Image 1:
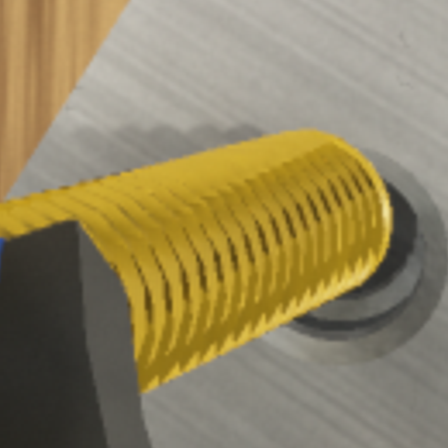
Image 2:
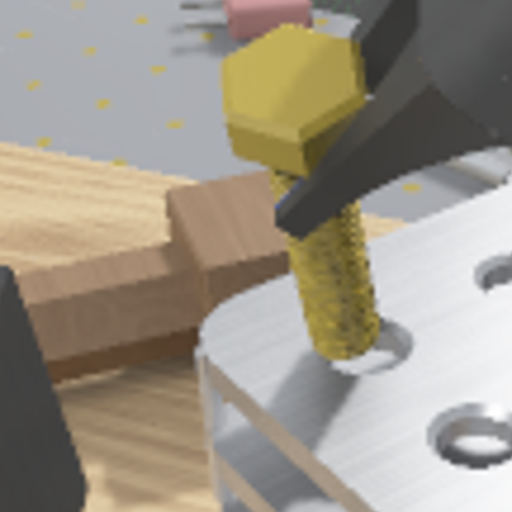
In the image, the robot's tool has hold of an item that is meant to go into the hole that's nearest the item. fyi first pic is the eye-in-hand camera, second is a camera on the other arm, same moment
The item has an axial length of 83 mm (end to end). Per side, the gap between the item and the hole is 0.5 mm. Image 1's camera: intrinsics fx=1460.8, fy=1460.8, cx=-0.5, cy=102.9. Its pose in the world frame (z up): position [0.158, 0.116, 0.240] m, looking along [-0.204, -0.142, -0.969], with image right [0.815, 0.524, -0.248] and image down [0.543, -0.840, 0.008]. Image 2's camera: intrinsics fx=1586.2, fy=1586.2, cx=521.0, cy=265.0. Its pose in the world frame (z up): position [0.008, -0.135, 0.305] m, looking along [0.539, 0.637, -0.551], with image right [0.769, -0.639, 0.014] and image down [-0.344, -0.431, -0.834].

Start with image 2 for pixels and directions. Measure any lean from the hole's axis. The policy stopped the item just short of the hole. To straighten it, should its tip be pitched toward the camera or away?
Its tip should be pitched toward the camera.

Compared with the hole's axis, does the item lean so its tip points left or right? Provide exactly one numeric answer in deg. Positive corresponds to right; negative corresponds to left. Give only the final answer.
4

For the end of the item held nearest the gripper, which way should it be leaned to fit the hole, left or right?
right
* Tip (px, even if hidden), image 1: (312, 213)
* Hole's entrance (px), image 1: (332, 254)
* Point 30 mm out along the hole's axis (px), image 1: (321, 297)
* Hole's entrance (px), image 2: (366, 345)
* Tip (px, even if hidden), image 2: (345, 331)
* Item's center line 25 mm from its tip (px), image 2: (331, 265)
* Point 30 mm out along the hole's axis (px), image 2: (360, 229)
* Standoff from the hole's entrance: 3.8 mm
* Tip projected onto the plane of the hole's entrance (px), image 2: (345, 346)
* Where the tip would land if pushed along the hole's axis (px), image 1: (313, 210)

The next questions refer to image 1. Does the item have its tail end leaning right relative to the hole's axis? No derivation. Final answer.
No

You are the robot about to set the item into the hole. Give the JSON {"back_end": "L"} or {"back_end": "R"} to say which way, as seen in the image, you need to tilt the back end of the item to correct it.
{"back_end": "R"}
